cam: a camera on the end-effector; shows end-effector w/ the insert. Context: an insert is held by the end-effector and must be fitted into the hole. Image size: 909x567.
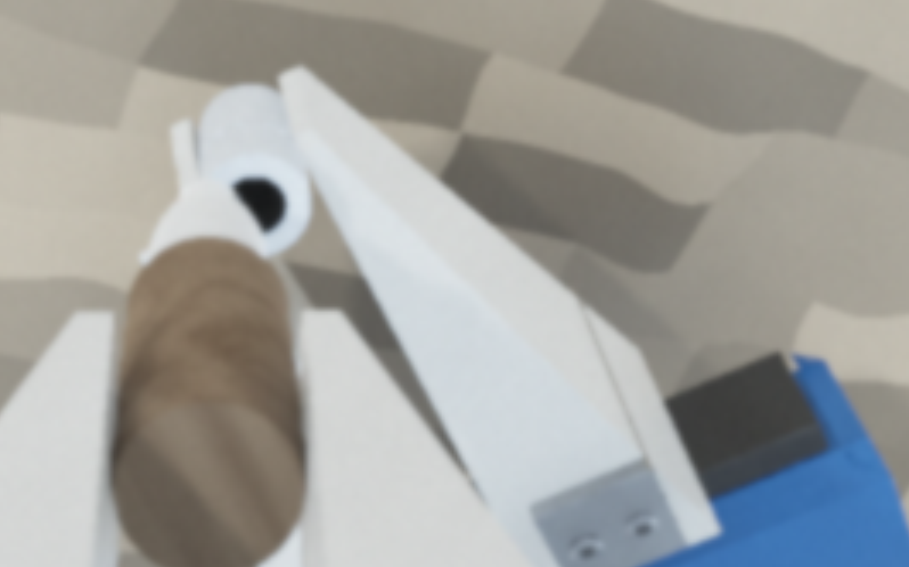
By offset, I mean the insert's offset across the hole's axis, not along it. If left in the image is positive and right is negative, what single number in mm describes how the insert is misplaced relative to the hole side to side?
+5.4 mm
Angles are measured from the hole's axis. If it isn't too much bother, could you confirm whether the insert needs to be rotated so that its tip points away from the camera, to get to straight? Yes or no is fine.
No
